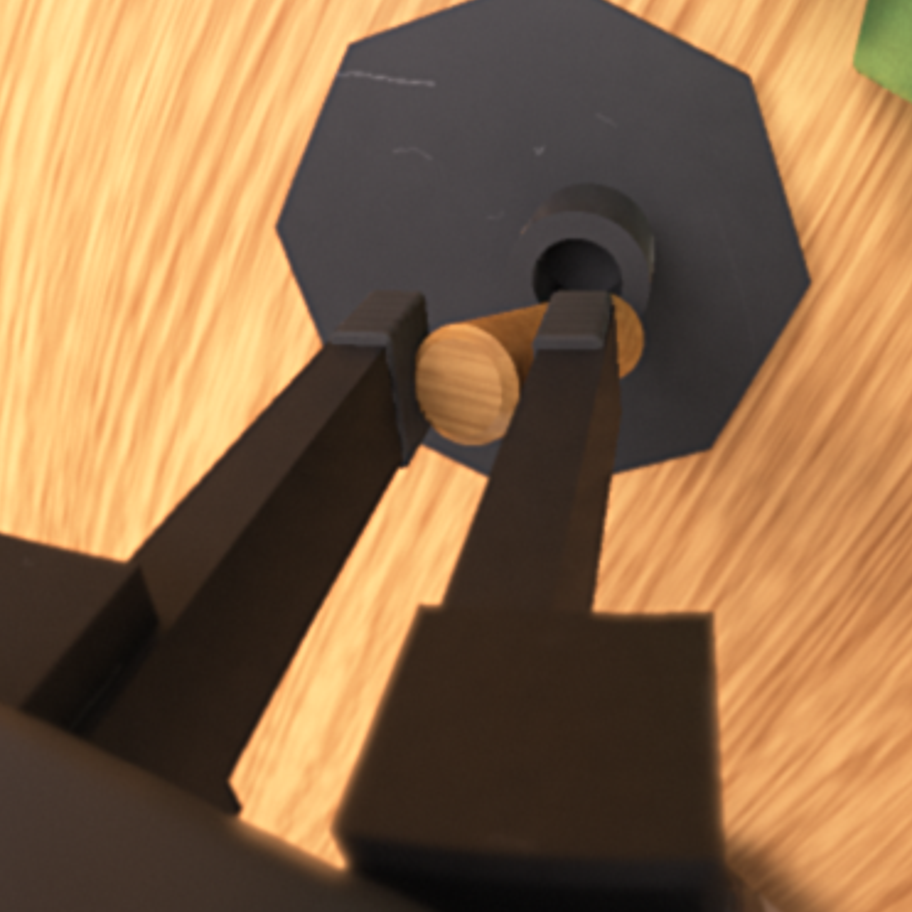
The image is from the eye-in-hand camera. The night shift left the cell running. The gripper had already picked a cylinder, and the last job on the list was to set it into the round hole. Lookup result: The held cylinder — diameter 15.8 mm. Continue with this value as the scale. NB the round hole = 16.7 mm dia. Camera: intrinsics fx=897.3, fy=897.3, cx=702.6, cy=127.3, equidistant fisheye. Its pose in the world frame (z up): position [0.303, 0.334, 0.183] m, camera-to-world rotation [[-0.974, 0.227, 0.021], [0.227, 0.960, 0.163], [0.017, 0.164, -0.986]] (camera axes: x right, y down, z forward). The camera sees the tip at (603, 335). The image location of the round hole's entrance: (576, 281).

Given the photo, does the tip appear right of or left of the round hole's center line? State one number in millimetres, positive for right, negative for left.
7.2
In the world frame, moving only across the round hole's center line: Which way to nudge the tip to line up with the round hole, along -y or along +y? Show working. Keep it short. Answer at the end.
Move right ≈ -7.2 mm, along [-0.86, 0.50, 0.00]
Move farther from the camera ≈ -5.5 mm, along [0.50, 0.86, 0.00]
y: -7.2 × 0.5 + -5.5 × 0.86 = -8.3 mm
So: -y
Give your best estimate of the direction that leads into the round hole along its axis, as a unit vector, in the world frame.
[0.00, 0.00, -1.00]
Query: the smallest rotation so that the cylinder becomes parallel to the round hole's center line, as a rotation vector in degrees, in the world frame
[-17, -13, 0]
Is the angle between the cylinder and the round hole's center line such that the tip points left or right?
right
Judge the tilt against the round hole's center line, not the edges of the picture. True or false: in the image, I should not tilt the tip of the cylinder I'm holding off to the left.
False
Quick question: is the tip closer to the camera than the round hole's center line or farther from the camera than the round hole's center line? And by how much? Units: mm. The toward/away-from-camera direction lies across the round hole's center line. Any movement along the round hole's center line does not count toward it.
farther, 5.5 mm
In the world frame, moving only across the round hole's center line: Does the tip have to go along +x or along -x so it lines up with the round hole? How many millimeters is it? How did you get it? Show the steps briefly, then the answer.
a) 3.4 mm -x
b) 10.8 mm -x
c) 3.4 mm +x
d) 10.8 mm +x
Move right ≈ -7.2 mm, along [-0.86, 0.50, 0.00]
Move farther from the camera ≈ -5.5 mm, along [0.50, 0.86, 0.00]
x: -7.2 × -0.86 + -5.5 × 0.5 = 3.4 mm
So: c
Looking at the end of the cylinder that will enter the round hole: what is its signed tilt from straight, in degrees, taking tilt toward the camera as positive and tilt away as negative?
-9°
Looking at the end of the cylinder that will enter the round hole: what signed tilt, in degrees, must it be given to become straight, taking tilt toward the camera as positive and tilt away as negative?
9°
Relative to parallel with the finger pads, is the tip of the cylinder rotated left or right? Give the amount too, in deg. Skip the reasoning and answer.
right, 16°
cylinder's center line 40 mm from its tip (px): (494, 374)
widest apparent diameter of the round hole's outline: 92 px
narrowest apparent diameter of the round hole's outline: 85 px
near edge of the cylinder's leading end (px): (614, 303)
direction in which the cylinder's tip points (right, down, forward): [0.26, 0.08, 0.96]
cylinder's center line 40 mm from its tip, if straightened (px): (577, 448)
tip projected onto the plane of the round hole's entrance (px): (607, 320)
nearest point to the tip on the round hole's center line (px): (571, 295)
